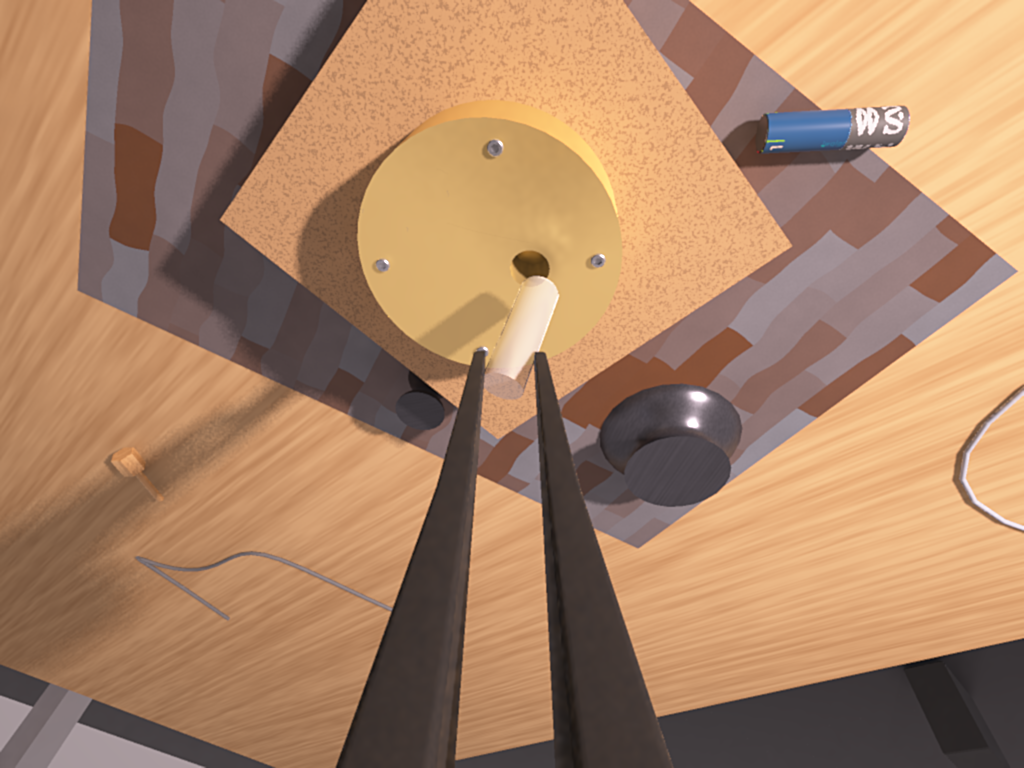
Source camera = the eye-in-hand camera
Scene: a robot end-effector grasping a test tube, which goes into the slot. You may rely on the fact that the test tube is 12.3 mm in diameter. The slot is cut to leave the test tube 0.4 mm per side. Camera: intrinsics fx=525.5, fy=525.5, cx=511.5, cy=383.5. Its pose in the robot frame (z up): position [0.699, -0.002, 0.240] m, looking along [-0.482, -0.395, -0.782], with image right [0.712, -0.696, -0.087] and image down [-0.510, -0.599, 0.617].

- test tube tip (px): x=540, y=289
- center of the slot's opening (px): x=529, y=269
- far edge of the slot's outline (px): x=528, y=286
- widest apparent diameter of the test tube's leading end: 35 px
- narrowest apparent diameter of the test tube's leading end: 24 px
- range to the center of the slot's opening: 17.9 cm
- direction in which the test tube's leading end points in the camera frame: [0.30, -0.79, 0.53]
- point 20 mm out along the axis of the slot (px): x=525, y=298
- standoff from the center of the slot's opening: 10.7 mm
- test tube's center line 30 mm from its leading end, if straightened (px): x=535, y=342
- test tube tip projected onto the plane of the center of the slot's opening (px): x=541, y=274
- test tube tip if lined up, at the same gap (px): x=527, y=284
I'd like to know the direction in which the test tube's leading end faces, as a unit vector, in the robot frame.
[0.36, 0.05, -0.93]
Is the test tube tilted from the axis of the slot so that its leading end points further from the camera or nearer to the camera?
nearer
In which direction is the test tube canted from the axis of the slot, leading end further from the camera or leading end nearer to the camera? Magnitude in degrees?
nearer, 18°
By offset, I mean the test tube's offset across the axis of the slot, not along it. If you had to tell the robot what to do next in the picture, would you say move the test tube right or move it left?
I'd say move it left.
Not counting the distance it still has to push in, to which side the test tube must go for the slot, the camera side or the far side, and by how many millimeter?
To the camera side, 1.5 mm.
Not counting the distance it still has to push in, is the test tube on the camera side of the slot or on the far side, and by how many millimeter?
On the far side, 1.5 mm.
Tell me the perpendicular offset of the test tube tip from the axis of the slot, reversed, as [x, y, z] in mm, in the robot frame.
[-1.6, 4.1, 0.0]
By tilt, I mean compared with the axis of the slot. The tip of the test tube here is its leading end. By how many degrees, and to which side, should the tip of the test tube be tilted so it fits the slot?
11° to the left
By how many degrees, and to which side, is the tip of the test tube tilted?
11° to the right
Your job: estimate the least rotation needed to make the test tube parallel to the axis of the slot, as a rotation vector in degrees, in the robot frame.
[-3, 21, 0]
